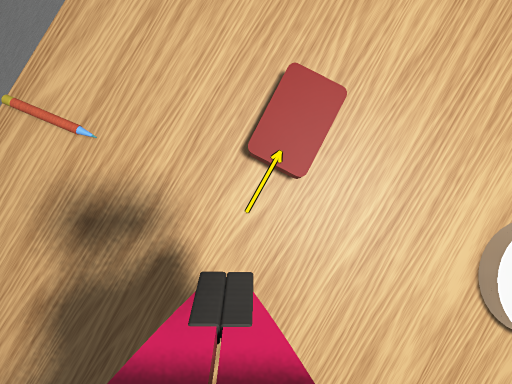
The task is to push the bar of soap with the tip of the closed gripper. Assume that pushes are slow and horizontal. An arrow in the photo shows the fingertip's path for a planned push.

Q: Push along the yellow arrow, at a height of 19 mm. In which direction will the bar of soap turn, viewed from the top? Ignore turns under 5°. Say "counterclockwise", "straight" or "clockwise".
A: straight
